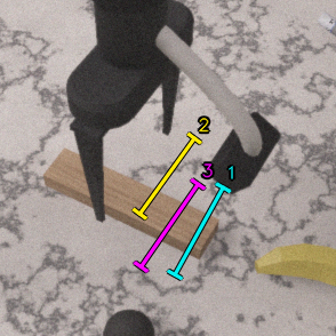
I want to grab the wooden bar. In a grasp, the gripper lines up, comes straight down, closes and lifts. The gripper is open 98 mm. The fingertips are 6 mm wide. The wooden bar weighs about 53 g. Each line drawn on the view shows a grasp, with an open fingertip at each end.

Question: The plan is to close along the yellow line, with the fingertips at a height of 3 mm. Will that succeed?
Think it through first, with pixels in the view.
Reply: Open fingertips: (139, 213) and (194, 138)
Way in: a finger hits the wooden bar at (141, 207).
Answer: No
